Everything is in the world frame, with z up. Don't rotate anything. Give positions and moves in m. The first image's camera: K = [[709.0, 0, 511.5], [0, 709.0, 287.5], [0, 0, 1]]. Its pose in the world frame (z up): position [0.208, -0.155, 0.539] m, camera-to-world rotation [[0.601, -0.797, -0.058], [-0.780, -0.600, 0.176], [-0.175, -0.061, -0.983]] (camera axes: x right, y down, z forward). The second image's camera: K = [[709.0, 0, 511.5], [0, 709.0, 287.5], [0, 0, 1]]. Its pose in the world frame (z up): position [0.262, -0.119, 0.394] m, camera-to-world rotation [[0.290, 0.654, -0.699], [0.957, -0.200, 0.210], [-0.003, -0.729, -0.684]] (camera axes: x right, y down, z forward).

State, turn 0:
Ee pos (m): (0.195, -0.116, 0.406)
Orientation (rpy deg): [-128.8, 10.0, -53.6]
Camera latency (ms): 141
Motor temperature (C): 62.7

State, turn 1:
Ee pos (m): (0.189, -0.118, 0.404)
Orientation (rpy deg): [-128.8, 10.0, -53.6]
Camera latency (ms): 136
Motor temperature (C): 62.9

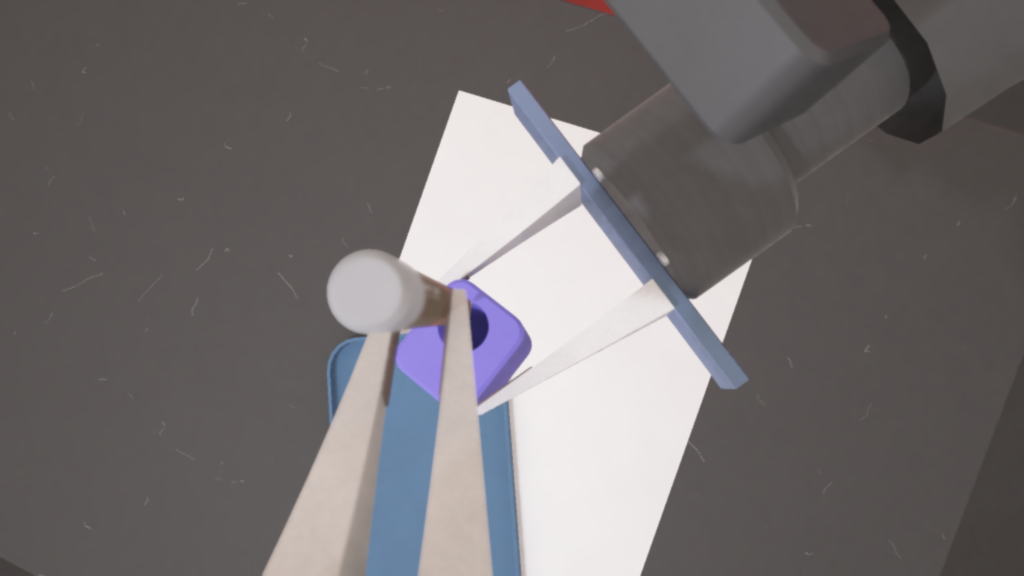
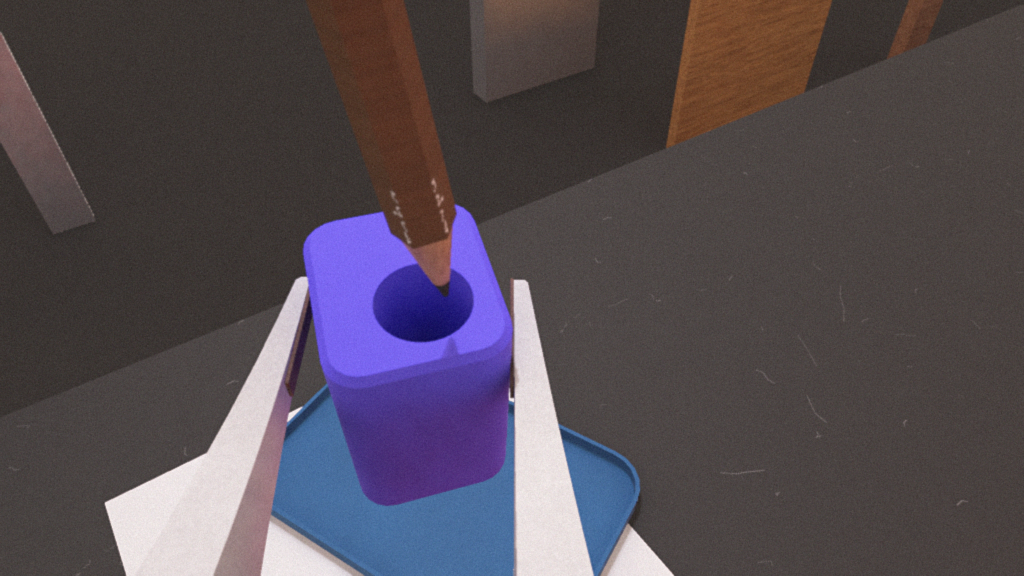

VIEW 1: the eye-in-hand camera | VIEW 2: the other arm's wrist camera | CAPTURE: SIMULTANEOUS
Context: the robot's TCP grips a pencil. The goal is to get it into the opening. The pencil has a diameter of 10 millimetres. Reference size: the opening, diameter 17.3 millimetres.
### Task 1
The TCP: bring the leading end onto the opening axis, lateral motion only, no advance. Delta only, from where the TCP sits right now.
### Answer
(-0.004, -0.003, 0.001)

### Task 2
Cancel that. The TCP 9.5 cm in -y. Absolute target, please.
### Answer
(0.189, -0.213, 0.404)
